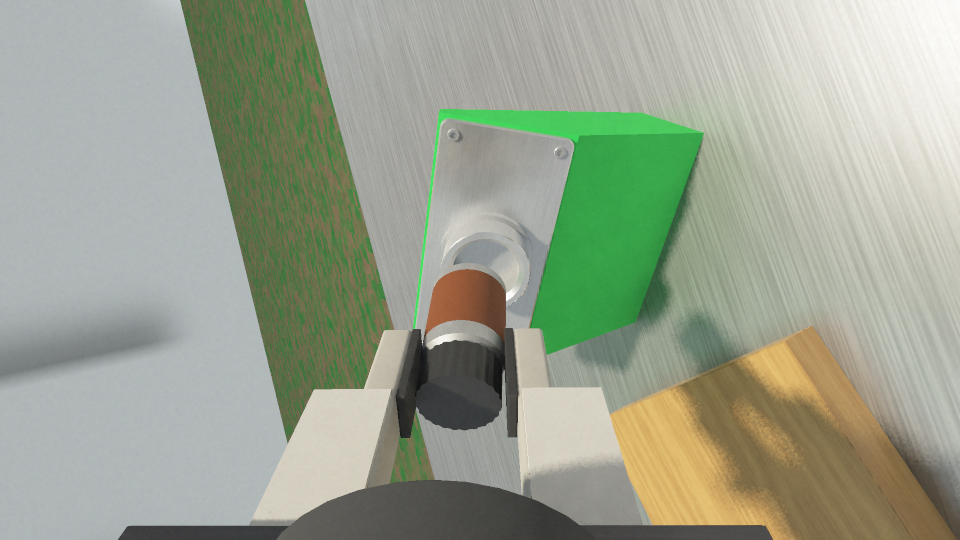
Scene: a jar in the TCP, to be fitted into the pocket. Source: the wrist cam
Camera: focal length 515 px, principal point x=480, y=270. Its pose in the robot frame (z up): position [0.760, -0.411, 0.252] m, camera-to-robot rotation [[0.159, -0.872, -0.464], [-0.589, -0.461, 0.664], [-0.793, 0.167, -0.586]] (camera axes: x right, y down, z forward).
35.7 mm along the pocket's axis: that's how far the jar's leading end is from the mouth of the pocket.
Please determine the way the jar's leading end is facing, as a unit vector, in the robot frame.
[0.17, 0.78, -0.61]
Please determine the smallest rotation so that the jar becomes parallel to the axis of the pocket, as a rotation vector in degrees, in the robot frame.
[0, 6, 8]
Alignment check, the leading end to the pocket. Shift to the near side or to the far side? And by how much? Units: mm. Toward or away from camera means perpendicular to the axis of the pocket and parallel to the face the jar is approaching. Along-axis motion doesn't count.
Far side, 13 mm
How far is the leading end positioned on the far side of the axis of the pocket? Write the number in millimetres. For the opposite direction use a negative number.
-13
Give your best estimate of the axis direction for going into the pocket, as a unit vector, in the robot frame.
[0.00, 0.79, -0.61]
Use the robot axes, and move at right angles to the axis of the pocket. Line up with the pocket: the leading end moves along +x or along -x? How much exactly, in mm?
-x, 13 mm
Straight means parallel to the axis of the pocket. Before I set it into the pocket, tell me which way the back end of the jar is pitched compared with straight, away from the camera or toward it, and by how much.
Away from the camera by 10°
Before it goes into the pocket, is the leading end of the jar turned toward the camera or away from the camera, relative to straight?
toward
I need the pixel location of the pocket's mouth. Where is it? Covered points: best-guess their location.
x=485, y=273
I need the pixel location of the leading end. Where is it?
x=470, y=288
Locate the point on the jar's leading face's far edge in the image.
x=469, y=310
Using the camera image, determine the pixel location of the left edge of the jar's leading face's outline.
x=440, y=286
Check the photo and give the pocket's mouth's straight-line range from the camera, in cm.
21.1 cm
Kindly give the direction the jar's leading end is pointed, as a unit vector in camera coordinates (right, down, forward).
[0.05, -0.61, 0.79]
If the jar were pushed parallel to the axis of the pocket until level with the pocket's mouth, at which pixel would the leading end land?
x=473, y=243
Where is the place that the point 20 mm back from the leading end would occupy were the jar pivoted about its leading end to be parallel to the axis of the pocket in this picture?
x=467, y=321
